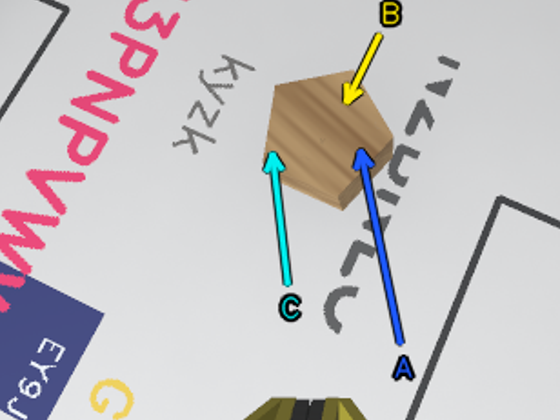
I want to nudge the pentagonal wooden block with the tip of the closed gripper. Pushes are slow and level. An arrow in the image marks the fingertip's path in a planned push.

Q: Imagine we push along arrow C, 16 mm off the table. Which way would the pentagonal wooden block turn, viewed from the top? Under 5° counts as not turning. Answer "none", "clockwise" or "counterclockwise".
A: clockwise
